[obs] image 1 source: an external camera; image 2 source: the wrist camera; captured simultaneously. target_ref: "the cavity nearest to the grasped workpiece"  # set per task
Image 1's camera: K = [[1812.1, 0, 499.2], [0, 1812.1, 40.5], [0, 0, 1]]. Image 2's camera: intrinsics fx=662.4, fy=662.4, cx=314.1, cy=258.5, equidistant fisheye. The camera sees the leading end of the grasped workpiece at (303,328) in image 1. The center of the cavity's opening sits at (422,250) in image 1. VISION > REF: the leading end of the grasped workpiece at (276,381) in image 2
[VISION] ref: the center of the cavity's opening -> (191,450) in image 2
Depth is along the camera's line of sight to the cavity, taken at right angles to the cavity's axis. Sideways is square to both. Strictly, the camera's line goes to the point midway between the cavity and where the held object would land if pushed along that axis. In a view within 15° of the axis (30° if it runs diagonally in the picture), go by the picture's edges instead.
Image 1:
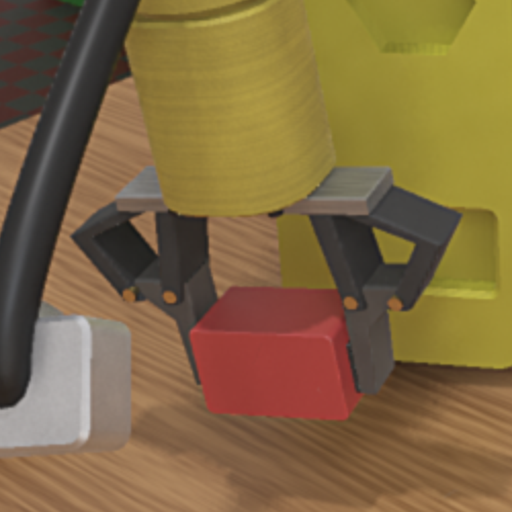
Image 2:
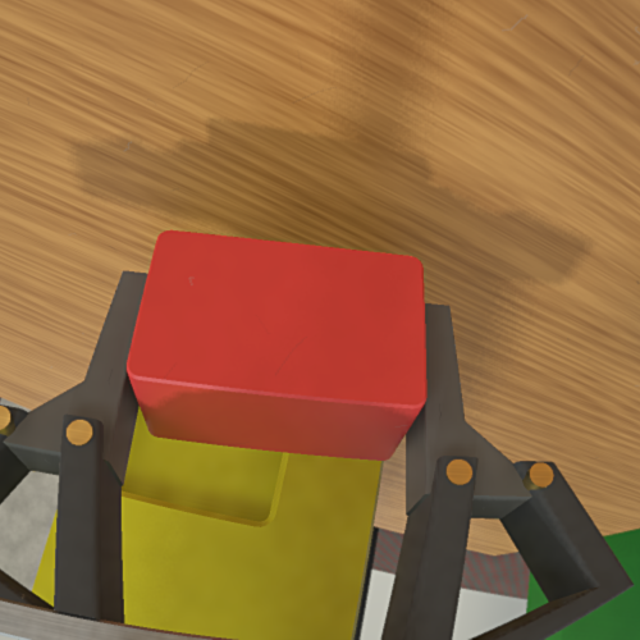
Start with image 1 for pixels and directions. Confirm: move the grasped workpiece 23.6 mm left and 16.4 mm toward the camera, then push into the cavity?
Not yet. That move goes the wrong way. Swing the grasped workpiece's back end 5° right and 5° toward the camera, pivoting on its leading end. Turn it 7° clockwise, as seen from its back end. Move the grasped workpiece 23.6 mm right and 16.4 mm toward the camera. Then guide it straight in.

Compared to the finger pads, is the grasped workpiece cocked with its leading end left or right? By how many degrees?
0°

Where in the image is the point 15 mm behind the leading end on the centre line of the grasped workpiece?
(285,352)

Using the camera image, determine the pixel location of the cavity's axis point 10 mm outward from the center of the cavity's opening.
(416,263)

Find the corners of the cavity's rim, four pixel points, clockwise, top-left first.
(350,205), (492,214), (495,294), (355,285)

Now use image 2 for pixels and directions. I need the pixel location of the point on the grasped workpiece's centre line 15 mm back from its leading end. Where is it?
(279,349)

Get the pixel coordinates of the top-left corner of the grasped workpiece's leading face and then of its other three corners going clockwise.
(173,307), (392,331), (391,460), (148,434)

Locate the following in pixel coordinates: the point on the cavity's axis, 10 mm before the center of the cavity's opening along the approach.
(184,439)

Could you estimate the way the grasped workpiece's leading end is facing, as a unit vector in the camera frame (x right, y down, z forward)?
[-0.09, 0.58, 0.81]

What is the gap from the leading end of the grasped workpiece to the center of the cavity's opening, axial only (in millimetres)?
51.2

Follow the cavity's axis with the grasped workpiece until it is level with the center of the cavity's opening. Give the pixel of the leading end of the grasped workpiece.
(292,457)

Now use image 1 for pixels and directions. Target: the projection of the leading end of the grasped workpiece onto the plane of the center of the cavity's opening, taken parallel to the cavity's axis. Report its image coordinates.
(345,254)

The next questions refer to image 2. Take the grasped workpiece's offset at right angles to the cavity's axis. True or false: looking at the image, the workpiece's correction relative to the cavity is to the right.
False

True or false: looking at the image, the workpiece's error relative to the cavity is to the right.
True
